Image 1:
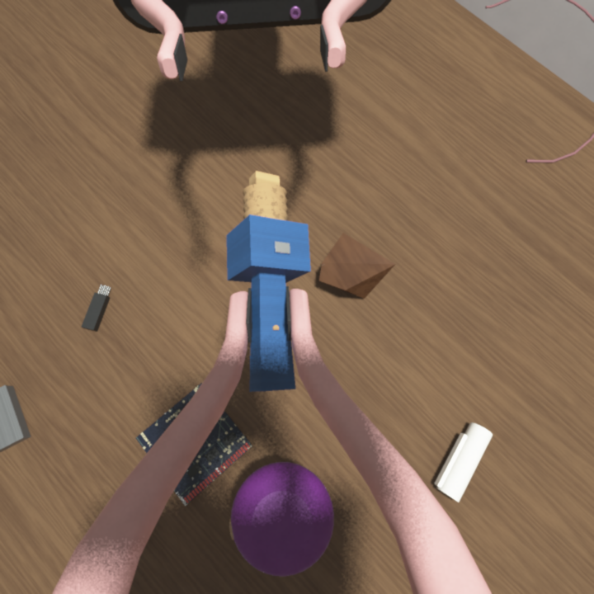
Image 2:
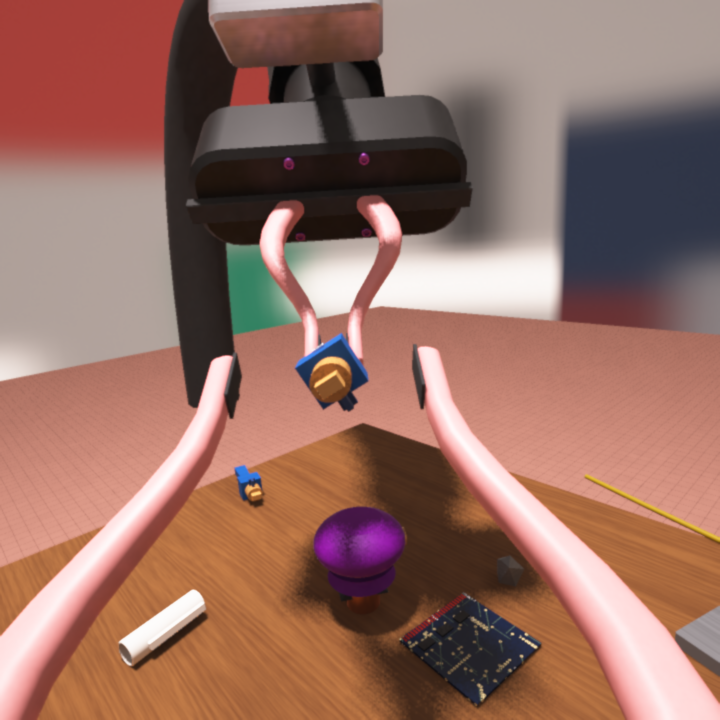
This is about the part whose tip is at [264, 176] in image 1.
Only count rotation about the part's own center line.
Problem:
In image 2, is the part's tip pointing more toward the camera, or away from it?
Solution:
Toward

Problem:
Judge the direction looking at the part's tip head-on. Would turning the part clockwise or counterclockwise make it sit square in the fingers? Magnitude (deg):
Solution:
Clockwise, 29°
